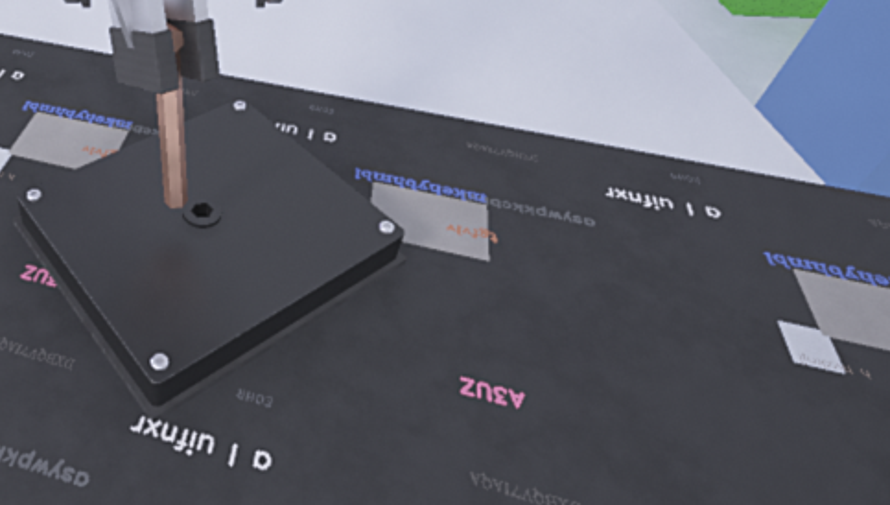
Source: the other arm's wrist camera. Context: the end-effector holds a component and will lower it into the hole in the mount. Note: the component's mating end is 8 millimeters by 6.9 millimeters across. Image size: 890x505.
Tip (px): [176, 202]
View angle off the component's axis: 51°
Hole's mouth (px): [202, 210]
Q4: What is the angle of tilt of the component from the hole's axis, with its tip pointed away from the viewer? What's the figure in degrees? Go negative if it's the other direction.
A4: -6
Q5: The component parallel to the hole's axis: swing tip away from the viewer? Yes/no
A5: Yes
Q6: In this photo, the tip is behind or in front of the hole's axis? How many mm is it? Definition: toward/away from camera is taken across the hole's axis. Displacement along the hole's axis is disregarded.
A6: 7.6 mm in front
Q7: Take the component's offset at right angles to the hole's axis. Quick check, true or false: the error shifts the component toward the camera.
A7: True
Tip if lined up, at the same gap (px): [203, 188]
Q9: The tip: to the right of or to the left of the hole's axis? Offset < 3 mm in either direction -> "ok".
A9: Left
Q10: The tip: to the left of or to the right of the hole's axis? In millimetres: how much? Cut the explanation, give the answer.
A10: 9.3 mm left
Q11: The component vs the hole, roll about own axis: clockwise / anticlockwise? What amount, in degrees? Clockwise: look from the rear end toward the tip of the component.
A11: Unclear from this view: somewhere between 11° clockwise and 16° anticlockwise. I'd look again from closer, or from another side.
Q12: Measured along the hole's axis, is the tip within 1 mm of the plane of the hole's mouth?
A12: No
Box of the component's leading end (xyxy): [167, 196, 185, 208]
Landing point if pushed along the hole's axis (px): [175, 224]
